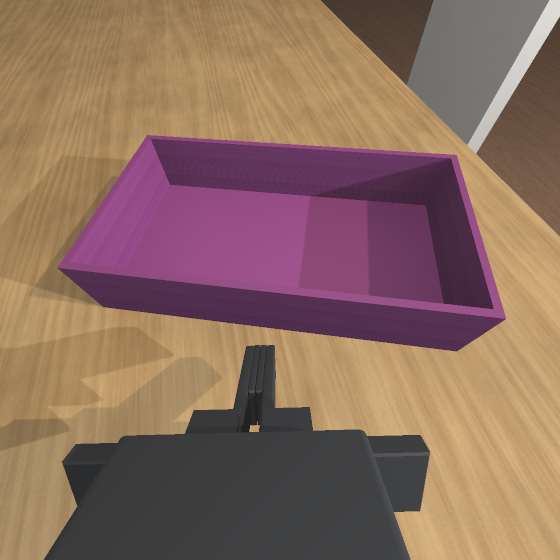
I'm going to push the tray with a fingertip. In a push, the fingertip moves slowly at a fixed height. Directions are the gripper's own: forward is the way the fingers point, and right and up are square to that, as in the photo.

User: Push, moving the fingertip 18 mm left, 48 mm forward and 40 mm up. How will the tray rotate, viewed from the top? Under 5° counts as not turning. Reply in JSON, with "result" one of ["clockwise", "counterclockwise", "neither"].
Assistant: {"result": "clockwise"}

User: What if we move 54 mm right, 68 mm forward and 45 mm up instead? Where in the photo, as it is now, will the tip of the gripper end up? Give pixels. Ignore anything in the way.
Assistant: (351, 230)

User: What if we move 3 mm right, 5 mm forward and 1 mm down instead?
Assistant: (269, 354)
